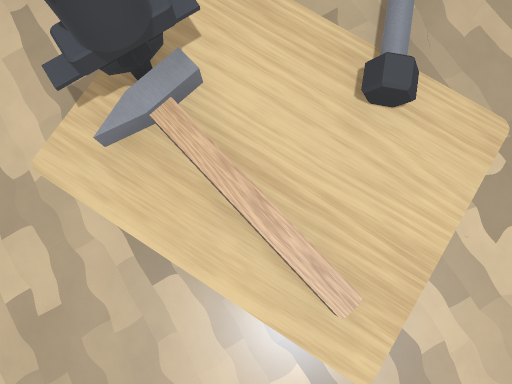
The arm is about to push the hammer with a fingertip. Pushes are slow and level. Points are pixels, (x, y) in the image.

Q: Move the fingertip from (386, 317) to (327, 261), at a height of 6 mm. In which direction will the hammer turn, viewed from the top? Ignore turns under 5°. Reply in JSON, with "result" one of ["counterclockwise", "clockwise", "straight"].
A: {"result": "straight"}
